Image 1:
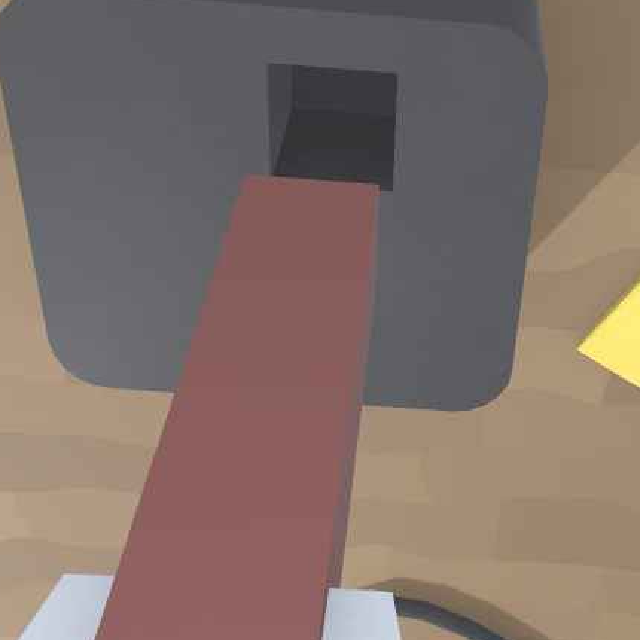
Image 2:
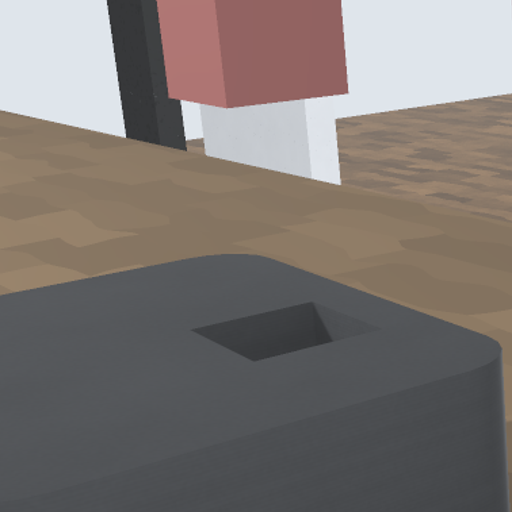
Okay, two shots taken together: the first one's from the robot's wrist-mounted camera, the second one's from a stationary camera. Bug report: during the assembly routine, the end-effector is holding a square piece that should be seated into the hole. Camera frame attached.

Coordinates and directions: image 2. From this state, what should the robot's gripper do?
It's lined up and straight, so slide it straight in.
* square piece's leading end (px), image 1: x=312, y=237
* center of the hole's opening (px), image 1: x=332, y=129
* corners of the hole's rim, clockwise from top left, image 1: x=266, y=62, x=397, y=73, x=392, y=191, x=270, y=181
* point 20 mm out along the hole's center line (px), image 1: x=321, y=179
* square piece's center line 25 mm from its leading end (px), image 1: x=294, y=324
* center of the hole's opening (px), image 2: x=285, y=329
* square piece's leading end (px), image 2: x=258, y=95
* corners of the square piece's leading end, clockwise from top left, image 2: x=168, y=97, x=285, y=84, x=348, y=93, x=226, y=108
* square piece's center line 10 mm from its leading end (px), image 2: x=251, y=30
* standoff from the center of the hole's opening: 39 mm
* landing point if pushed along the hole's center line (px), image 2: x=283, y=330
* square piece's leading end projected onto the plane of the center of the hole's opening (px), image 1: x=335, y=132

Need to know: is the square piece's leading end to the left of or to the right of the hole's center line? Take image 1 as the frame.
right

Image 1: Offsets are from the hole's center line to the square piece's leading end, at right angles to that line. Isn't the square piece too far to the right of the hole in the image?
Yes
